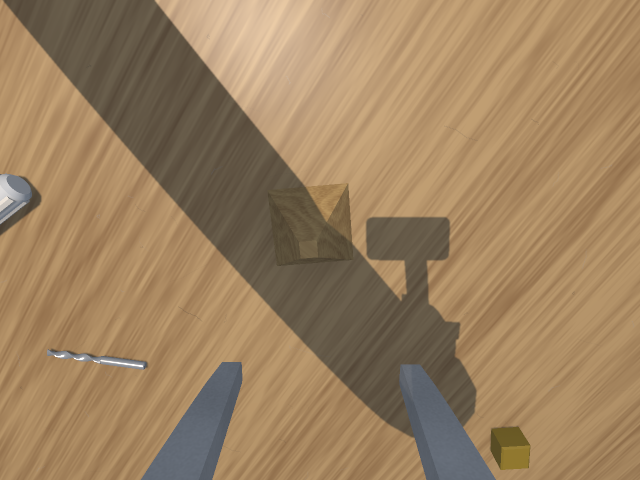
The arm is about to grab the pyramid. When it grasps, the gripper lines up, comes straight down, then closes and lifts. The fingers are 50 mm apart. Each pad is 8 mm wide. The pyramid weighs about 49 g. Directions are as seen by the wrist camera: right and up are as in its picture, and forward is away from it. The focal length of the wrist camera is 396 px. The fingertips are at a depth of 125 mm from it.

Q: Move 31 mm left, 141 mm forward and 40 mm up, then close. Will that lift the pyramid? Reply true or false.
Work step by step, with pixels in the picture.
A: Open fingertips: (237, 242) and (311, 243)
Their height above the table: 30 mm
Way in: a finger hits the pyramid at (310, 251).
Answer: false

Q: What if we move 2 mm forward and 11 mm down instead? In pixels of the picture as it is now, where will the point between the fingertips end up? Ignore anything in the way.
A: (320, 403)

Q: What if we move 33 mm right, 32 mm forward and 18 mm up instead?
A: (404, 300)
